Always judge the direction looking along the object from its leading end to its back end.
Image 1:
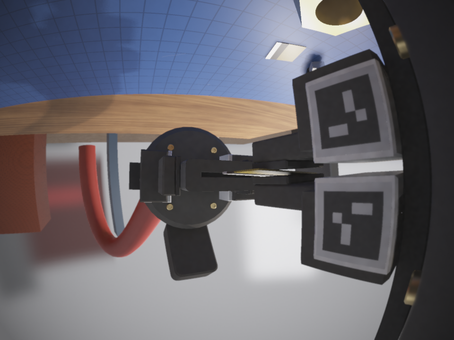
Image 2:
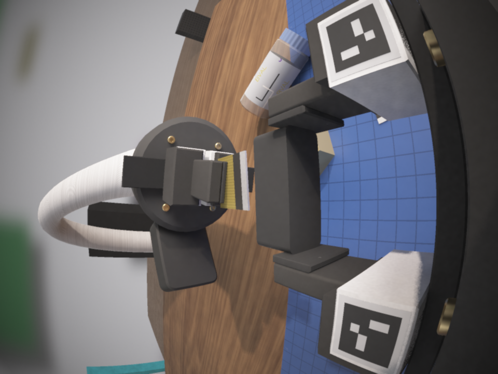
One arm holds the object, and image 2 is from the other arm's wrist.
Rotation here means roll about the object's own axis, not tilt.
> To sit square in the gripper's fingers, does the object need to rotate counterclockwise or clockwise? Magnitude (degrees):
Clockwise, 5 deg
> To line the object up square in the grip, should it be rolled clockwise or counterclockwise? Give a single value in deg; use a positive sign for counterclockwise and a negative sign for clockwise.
-5
